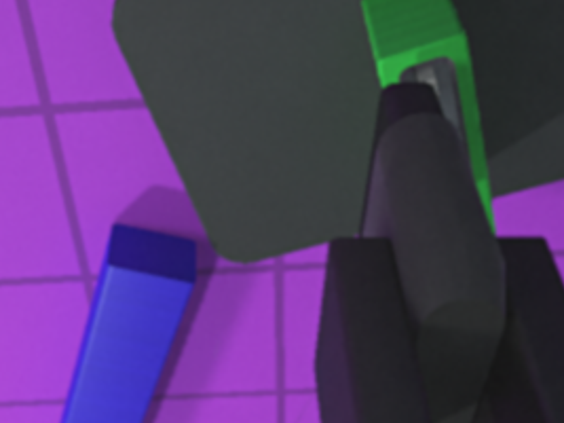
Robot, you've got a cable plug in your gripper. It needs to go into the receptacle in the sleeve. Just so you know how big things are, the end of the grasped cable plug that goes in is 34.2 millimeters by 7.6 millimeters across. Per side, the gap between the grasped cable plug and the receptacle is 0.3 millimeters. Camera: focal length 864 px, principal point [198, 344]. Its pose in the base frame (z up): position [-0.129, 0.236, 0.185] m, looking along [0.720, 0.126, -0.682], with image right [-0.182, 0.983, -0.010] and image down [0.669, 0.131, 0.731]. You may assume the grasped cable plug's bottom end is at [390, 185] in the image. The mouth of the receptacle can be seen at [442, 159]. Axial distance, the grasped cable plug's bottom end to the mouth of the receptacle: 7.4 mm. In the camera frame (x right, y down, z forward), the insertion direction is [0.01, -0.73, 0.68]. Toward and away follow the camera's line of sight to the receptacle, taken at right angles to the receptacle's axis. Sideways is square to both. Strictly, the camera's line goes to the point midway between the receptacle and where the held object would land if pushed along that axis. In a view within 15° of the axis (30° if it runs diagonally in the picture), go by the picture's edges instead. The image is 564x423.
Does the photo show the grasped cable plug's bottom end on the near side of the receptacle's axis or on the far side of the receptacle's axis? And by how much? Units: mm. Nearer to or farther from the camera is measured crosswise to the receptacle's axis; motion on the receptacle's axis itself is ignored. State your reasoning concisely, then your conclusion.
Leading end at [390, 185], receptacle at [442, 159]
Gap along the axis ≈ 7.4 mm
Pushed straight in, it lands at [384, 156]
Its miss has a component of 20.1 px to the near side
Scale that way ≈ 5.25 px/mm
Offset = 20.1 / 5.25 = 3.8 mm
=> 3.8 mm to the near side

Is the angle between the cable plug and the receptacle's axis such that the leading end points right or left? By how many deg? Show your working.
Leading end at [390, 185]
30 mm back along its center line: [426, 331]
If it were straight, that would be at [425, 332]
The difference has a component of 1.1 px right
At about 8.31 px/mm, that's 1.1 / 8.31 = 0.1 mm
Its back end leans asin(0.1 / 30) = 0° that way
=> 0 degrees

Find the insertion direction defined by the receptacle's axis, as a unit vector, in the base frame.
[0.00, 0.00, -1.00]

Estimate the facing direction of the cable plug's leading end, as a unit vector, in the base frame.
[0.00, 0.00, -1.00]

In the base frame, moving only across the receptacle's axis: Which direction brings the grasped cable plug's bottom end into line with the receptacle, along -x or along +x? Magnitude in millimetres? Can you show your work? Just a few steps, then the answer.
Move right ≈ 8.3 mm, along [-0.54, 0.84, 0.00]
Move to the far side ≈ 3.8 mm, along [0.84, 0.54, 0.00]
x: 8.3 × -0.54 + 3.8 × 0.84 = -1.3 mm
=> 1.3 mm -x

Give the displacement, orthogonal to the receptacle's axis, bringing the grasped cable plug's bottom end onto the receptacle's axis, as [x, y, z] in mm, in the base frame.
[-1.3, 9.0, 0.0]

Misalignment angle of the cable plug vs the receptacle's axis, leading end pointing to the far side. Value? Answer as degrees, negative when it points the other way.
0

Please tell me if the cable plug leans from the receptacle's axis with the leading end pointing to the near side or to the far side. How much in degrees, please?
0 degrees

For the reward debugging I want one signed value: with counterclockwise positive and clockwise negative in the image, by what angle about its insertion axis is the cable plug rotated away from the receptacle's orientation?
-19°

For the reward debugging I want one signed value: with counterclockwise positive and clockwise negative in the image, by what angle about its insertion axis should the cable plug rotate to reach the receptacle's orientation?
19°

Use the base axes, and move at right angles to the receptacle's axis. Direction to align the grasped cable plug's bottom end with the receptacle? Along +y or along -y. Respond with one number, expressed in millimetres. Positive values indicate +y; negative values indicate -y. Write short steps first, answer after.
Move right ≈ 8.3 mm, along [-0.54, 0.84, 0.00]
Move to the far side ≈ 3.8 mm, along [0.84, 0.54, 0.00]
y: 8.3 × 0.84 + 3.8 × 0.54 = 9.0 mm
=> 9.0
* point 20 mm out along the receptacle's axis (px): [469, 243]
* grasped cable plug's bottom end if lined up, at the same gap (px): [452, 188]
